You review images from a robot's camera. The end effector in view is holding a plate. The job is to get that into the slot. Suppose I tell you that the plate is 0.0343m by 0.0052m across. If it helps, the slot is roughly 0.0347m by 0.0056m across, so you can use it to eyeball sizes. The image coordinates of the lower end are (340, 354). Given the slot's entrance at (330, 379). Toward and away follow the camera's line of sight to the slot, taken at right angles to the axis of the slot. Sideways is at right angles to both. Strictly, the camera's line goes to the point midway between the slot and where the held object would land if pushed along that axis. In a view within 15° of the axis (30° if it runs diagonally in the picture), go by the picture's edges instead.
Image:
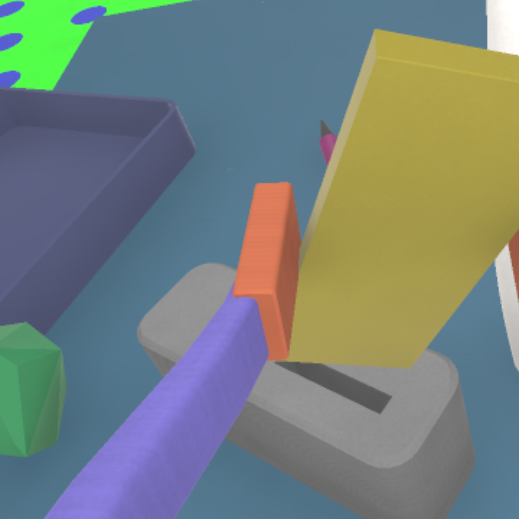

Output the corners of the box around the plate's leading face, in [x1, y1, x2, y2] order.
[267, 339, 410, 368]

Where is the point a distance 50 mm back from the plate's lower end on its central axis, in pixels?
(400, 247)

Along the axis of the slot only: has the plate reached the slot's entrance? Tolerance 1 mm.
No

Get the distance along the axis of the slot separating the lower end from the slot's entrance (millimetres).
15.2 mm

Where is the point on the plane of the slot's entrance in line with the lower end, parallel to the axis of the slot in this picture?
(354, 390)

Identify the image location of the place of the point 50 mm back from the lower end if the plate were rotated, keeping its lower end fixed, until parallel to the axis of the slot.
(281, 199)

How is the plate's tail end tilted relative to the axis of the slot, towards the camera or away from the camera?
Towards

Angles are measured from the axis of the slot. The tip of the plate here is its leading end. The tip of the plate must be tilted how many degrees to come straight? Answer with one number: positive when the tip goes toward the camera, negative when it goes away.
+21.9°

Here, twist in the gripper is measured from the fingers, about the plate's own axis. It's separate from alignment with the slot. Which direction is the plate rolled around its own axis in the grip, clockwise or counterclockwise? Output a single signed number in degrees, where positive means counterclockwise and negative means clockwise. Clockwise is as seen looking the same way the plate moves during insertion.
+2.3

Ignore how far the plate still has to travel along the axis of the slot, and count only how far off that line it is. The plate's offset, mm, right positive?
4.4 mm

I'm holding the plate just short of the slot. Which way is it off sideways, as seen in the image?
Right.

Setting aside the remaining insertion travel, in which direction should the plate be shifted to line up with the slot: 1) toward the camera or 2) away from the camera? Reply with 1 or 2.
2

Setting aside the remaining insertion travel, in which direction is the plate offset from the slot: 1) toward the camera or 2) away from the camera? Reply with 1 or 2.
1

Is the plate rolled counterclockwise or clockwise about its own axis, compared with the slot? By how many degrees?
Counterclockwise, 36.6°

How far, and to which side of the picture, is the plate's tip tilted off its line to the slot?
19.5° to the left

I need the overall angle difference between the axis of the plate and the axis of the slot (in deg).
29.0°
